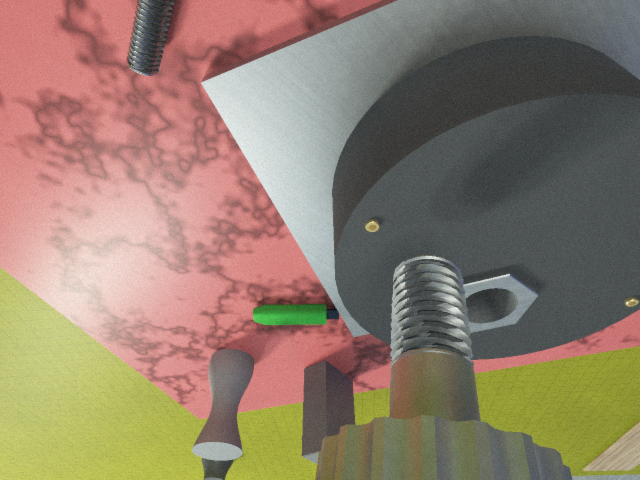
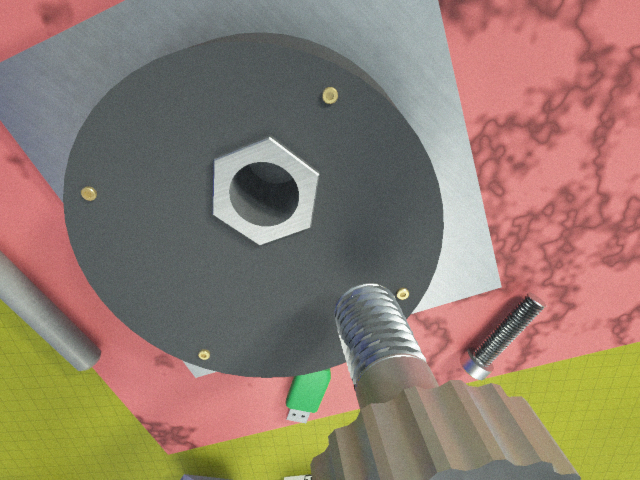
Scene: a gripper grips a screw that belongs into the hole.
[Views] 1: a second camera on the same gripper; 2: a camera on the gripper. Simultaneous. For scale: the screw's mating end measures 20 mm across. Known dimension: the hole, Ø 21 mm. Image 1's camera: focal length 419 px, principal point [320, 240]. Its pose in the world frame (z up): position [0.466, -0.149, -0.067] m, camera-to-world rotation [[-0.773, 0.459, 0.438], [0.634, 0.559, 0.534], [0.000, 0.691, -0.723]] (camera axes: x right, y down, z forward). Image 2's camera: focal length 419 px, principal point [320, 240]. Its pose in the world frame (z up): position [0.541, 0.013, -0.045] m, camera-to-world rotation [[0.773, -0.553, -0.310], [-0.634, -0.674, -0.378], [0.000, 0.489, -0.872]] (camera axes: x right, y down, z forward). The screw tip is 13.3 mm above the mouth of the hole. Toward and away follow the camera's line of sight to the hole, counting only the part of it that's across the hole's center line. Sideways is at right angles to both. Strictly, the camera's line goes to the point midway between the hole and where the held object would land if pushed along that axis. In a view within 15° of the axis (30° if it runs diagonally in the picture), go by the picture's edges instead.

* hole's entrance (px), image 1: [488, 306]
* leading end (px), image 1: [427, 276]
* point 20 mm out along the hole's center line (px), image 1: [505, 355]
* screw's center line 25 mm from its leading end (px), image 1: [430, 352]
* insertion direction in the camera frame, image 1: [0.00, -0.69, 0.72]
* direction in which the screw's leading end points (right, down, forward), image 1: [0.15, -0.69, 0.71]
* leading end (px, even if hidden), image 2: [364, 307]
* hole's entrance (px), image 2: [264, 195]
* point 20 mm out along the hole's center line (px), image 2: [255, 226]
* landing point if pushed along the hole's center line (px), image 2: [360, 282]
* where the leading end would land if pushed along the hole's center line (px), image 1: [419, 244]
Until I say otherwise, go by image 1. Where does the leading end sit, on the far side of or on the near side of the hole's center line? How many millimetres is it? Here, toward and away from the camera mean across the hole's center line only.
41.2 mm to the near side
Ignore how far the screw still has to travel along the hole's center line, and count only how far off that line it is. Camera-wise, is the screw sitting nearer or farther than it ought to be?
nearer
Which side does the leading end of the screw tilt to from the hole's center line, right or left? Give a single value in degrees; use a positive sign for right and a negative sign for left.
8
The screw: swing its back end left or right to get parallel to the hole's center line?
right
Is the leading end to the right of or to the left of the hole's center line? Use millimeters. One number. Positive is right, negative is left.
-15.4
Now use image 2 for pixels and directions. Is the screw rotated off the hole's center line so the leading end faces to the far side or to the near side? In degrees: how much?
1 deg to the far side
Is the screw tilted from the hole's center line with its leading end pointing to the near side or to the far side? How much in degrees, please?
1 deg to the far side
